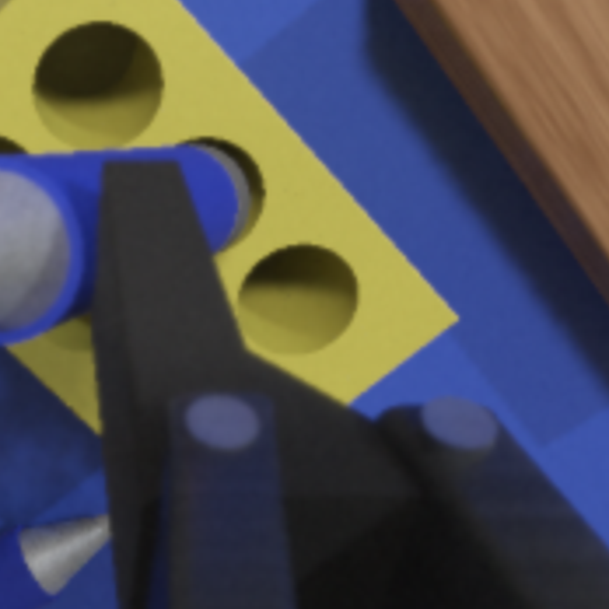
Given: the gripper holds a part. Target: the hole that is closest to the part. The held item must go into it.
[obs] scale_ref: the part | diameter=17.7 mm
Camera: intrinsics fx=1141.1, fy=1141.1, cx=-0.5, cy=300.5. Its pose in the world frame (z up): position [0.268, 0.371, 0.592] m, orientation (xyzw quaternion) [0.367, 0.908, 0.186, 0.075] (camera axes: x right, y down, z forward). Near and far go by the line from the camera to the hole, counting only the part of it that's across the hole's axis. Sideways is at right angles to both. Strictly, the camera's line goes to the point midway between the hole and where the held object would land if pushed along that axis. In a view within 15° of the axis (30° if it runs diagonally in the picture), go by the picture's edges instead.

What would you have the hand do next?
Swing the part's tail end 14° to the right and 24° further from the camera, pivoting on its leading end. Move the part 0.1 cm to the right and 0.2 cm further from the camera. Then push it straight in.
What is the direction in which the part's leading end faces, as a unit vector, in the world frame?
[-0.13, 0.44, -0.89]
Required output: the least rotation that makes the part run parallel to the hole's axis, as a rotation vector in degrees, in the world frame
[-26, -8, 0]
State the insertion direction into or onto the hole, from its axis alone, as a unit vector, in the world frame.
[0.00, 0.00, -1.00]
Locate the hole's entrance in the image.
(201, 198)
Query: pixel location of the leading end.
(193, 201)
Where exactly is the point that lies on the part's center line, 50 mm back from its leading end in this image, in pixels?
(88, 228)
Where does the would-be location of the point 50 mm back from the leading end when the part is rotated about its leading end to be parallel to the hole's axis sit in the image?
(261, 338)
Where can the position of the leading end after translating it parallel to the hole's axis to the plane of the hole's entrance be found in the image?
(190, 194)
